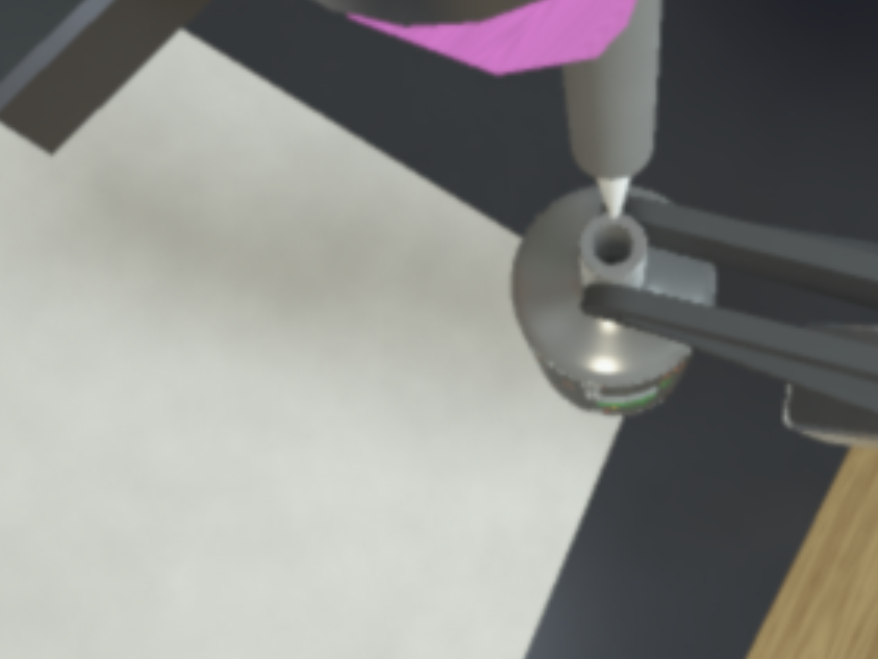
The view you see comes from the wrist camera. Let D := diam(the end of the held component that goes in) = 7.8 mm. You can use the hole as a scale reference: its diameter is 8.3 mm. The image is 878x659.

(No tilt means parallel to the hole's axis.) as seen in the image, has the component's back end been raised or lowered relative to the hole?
it's been raised.
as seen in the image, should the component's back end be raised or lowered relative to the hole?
it should be lowered.
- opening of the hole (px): [612, 244]
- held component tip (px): [614, 214]
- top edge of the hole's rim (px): [612, 224]
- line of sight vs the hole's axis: 13 degrees
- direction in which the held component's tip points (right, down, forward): [0.03, 0.29, 0.96]
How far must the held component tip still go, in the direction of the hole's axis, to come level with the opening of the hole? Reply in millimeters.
Can't tell exactly from nearly end-on: probably 5 to 28 mm. A side view would help.
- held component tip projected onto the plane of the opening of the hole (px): [614, 245]
